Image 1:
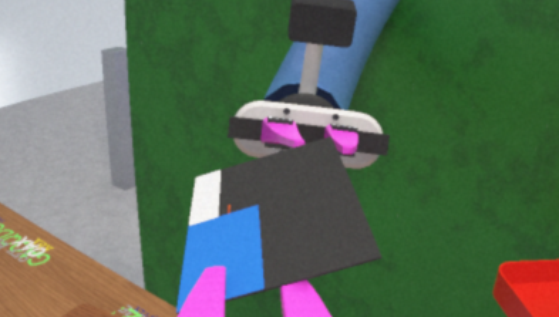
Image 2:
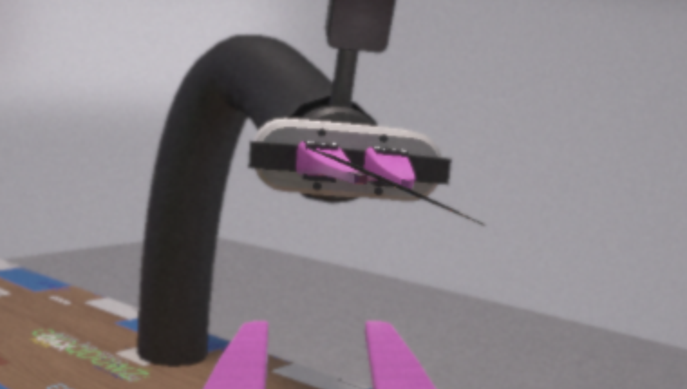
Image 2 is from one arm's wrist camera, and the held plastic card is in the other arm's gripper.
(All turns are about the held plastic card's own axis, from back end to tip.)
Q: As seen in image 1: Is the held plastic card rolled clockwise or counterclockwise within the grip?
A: Counterclockwise

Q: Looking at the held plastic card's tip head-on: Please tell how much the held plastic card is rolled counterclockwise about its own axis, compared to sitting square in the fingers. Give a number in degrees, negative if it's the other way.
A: -19
